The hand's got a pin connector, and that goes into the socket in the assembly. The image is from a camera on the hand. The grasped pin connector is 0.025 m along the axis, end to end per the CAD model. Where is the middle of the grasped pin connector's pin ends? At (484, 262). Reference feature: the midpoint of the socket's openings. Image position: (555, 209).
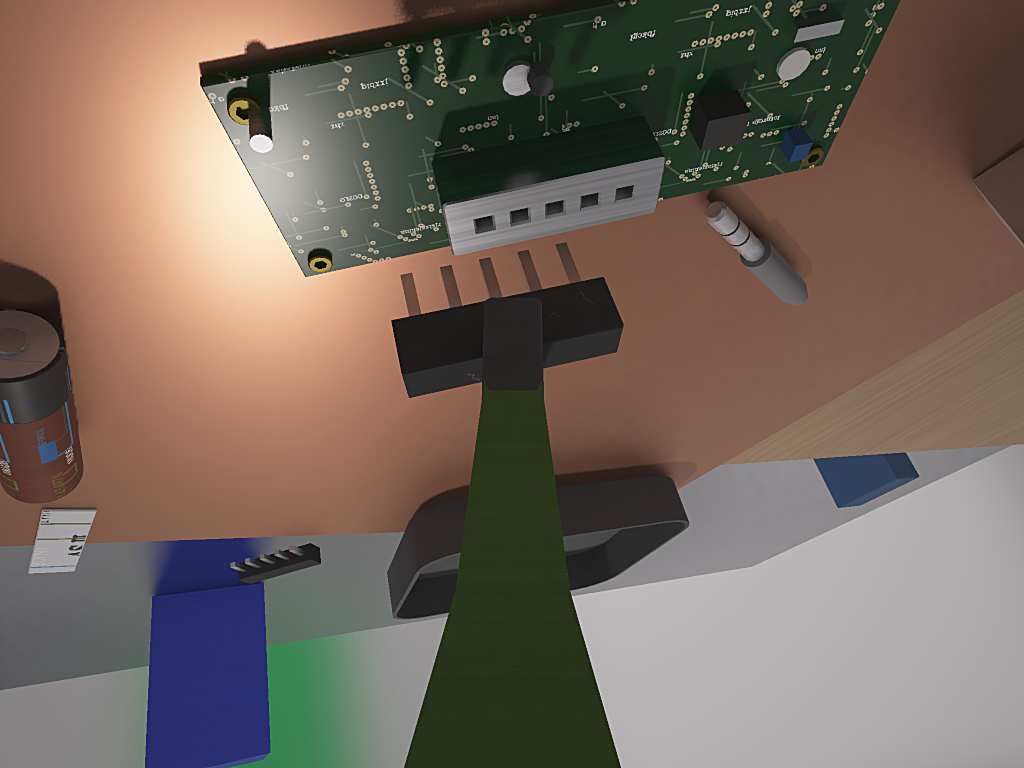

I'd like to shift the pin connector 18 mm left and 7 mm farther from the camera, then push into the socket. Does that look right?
Not yet. That move goes the wrong way. Roll the pin connector 3° counterclockwise, as seen from its tail end. Move the pin connector 18 mm right and 7 mm farther from the camera. Then push it straight in.

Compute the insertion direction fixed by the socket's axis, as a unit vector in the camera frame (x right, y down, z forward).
[-0.23, -0.85, 0.48]

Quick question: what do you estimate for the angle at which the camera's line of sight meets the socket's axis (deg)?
48

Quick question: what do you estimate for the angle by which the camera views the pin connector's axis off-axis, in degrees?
50

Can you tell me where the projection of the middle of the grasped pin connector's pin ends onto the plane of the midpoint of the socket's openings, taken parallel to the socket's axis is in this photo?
(471, 214)

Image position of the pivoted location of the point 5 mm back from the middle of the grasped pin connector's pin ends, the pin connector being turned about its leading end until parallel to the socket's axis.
(489, 281)
